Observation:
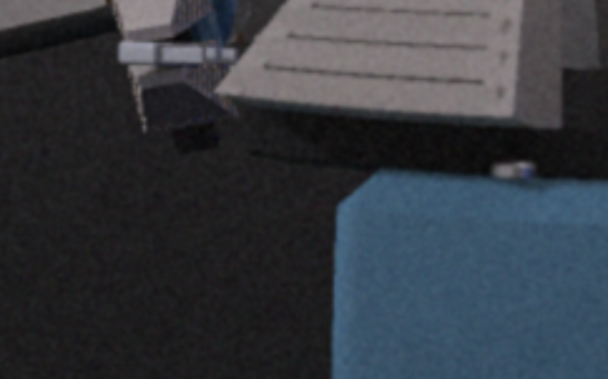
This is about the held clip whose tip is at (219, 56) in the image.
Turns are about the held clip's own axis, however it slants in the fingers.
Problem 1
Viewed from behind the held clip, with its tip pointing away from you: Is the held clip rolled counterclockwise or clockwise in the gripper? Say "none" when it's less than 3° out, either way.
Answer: Counterclockwise

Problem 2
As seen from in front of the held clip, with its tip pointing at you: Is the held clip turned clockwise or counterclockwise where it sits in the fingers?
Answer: Clockwise

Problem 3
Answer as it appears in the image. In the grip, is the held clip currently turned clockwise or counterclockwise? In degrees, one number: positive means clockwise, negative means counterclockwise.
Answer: 16

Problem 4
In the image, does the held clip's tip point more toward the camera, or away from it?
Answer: Toward

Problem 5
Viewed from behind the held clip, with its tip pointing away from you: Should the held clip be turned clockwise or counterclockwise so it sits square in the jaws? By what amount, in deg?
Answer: 16° clockwise
